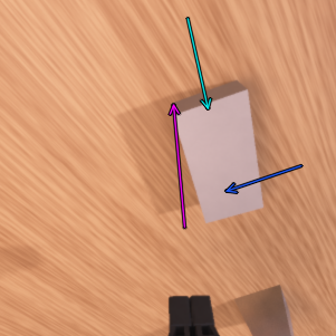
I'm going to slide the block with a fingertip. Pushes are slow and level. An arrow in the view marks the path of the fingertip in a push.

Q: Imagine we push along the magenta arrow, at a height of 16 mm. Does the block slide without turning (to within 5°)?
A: No
